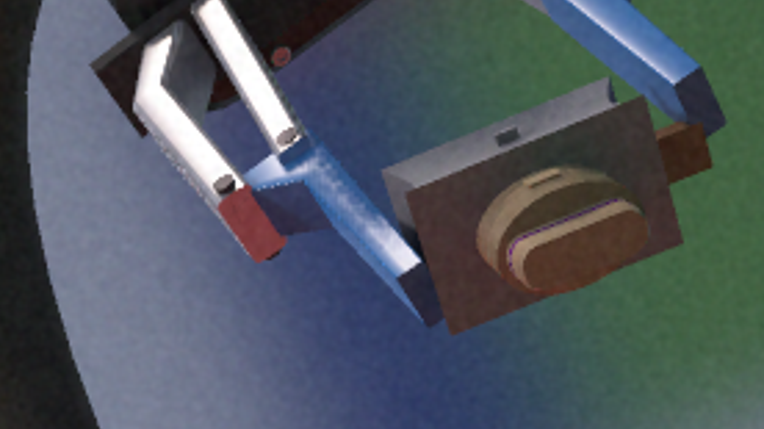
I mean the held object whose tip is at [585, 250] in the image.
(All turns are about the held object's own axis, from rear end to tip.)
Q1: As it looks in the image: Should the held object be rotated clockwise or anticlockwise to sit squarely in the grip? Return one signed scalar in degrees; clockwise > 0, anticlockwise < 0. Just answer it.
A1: -14

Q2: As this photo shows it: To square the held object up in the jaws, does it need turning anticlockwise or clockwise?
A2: anticlockwise
